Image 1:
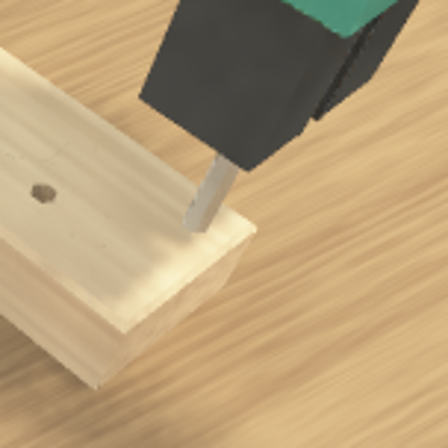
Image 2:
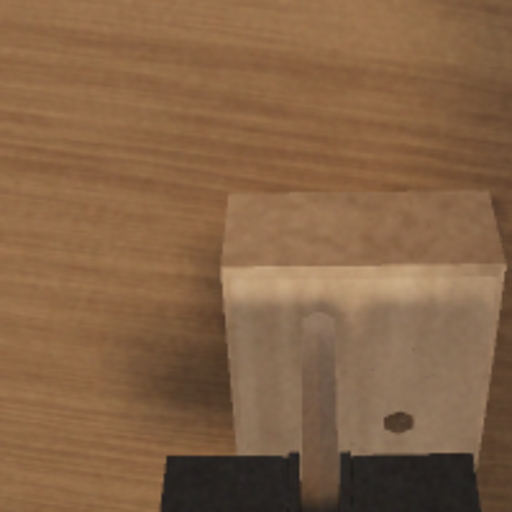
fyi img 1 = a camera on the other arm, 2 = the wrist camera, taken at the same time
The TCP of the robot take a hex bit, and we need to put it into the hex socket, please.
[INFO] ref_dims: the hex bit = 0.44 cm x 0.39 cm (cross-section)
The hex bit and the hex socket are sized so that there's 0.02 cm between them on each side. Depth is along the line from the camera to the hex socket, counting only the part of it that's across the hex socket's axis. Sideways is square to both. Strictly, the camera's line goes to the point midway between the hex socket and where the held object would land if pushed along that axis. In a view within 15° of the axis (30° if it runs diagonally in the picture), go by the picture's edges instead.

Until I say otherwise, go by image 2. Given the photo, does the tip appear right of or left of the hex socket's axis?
Left

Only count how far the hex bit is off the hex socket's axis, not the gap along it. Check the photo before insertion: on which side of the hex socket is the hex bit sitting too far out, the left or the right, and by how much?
The left, 9.8 mm

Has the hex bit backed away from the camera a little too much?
No

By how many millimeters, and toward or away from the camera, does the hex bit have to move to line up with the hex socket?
22.2 mm away from the camera.
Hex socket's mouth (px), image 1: [43, 193]
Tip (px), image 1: [194, 225]
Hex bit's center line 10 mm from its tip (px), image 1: [217, 182]
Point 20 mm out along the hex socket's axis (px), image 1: [77, 105]
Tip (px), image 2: [318, 323]
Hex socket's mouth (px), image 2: [399, 422]
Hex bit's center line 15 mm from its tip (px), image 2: [319, 412]
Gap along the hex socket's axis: 2.9 mm
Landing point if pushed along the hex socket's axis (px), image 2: [318, 307]
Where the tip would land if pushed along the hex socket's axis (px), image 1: [188, 237]
